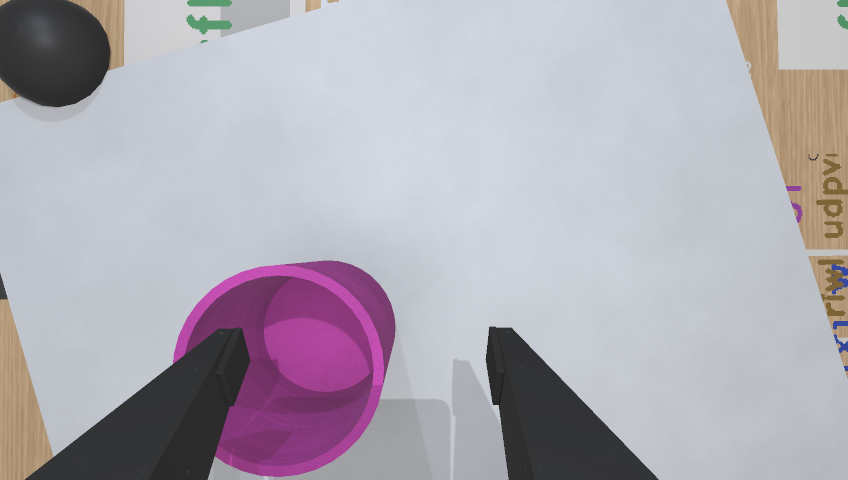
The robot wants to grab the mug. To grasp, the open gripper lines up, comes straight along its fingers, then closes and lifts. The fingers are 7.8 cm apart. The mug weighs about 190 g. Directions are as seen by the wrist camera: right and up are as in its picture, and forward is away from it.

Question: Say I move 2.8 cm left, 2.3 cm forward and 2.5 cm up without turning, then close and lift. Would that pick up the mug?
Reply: Yes
